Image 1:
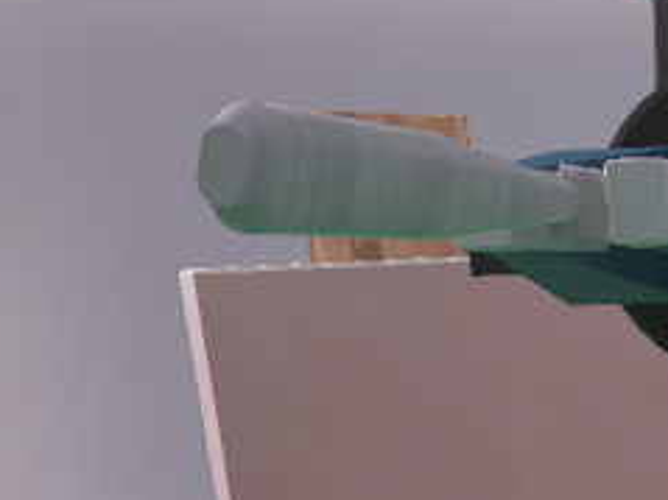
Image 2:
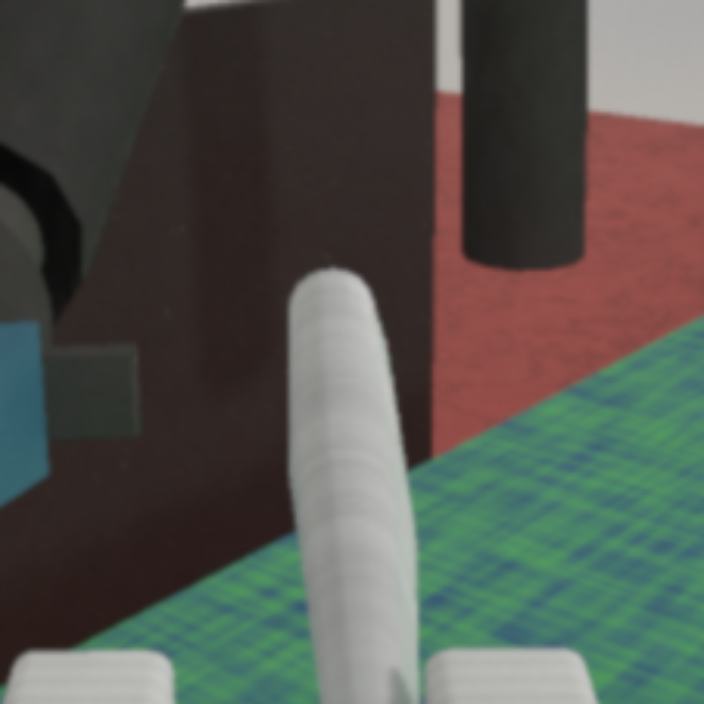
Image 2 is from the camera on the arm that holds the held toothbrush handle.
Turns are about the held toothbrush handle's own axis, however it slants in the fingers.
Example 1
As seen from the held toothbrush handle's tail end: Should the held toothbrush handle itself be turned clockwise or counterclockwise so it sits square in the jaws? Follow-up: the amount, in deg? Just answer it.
Clockwise, 15°

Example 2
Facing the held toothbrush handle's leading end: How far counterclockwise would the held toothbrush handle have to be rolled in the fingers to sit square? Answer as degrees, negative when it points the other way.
15
